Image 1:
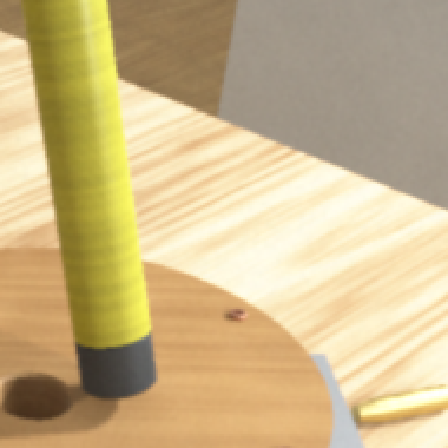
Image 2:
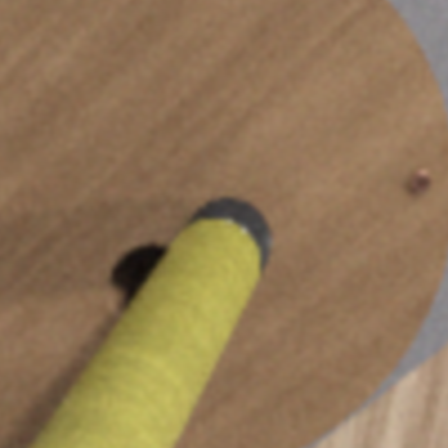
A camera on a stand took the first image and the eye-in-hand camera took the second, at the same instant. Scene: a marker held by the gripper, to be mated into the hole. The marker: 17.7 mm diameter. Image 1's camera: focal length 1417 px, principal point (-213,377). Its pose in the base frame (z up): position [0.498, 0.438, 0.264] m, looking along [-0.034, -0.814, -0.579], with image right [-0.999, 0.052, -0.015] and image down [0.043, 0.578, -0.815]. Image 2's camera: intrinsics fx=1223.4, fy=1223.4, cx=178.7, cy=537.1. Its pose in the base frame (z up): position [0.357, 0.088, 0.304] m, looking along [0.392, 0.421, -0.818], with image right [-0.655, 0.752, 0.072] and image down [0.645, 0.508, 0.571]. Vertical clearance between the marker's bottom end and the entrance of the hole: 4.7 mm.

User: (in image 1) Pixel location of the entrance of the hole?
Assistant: (33,395)
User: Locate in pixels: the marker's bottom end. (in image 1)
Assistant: (119,385)
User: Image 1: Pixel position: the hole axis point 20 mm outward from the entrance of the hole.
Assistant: (40,326)
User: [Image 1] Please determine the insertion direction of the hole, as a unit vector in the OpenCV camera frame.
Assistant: [0.02, 0.81, 0.58]
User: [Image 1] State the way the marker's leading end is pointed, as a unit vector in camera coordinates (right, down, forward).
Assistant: [0.22, 0.91, 0.36]
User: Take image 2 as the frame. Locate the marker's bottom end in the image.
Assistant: (230,238)
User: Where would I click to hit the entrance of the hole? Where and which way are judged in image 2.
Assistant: (152,287)
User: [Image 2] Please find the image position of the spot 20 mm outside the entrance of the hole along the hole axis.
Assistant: (157,328)
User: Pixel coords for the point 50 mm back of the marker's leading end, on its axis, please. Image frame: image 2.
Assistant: (169,339)
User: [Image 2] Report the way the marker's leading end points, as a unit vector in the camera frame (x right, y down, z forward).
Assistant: [0.24, -0.54, 0.81]
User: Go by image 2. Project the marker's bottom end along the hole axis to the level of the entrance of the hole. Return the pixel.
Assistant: (227,230)
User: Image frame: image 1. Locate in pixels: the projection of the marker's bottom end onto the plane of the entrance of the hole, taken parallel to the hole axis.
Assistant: (117,401)
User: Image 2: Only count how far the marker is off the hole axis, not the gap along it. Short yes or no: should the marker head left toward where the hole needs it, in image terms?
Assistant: Yes
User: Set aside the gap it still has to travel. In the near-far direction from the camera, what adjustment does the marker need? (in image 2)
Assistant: Move it farther from the camera.
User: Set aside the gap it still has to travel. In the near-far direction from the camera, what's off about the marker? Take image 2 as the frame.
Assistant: It's too near the camera.
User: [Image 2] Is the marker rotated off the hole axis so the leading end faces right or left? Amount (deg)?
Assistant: Right, 17.4°
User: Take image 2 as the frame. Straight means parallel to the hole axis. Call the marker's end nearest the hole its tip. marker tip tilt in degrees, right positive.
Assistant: 17.4
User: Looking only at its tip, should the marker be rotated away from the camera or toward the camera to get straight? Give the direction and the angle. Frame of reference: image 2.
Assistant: Toward the camera, 4.7°
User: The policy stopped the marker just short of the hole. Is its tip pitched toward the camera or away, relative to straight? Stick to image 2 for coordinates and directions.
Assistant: Its tip is pitched away from the camera.
